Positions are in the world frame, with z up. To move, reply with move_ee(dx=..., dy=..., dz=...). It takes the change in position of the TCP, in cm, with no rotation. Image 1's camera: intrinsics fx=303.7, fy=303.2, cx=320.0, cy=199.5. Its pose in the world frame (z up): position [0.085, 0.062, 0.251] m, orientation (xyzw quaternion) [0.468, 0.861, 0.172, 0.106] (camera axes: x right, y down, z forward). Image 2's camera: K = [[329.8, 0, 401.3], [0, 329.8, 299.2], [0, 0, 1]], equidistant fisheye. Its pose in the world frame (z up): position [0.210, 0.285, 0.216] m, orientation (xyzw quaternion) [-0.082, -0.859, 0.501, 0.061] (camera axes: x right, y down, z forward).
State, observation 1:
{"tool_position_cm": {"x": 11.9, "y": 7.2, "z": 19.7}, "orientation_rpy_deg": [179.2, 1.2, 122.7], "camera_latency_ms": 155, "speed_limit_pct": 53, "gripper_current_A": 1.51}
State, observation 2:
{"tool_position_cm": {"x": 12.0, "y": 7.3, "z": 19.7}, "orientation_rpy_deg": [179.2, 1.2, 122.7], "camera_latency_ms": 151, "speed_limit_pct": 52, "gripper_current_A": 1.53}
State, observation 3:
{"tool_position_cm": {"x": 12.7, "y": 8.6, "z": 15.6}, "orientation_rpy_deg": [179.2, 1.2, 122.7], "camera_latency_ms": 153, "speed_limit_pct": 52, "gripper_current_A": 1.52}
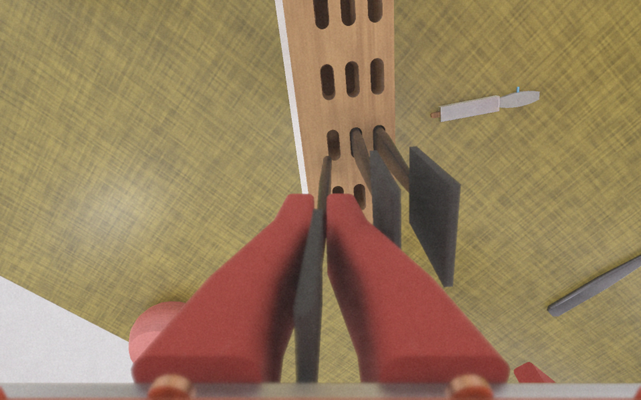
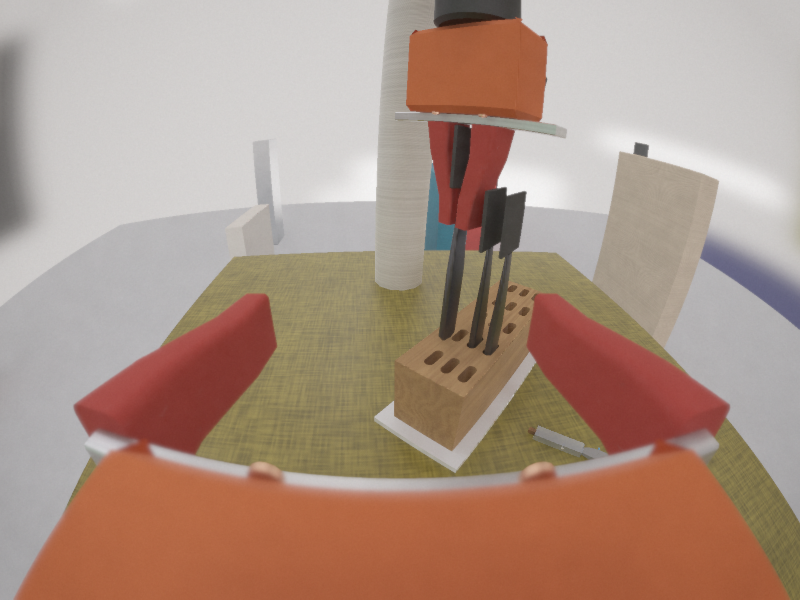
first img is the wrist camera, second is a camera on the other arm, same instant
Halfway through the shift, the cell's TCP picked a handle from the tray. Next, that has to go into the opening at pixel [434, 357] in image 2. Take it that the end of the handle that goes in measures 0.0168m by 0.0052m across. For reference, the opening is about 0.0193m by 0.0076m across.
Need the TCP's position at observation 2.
{"x": 12.0, "y": 7.3, "z": 19.7}
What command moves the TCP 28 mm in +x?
move_ee(dx=2.8, dy=0.0, dz=0.0)
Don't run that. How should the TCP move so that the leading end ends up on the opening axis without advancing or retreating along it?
move_ee(dx=1.5, dy=1.8, dz=0.0)
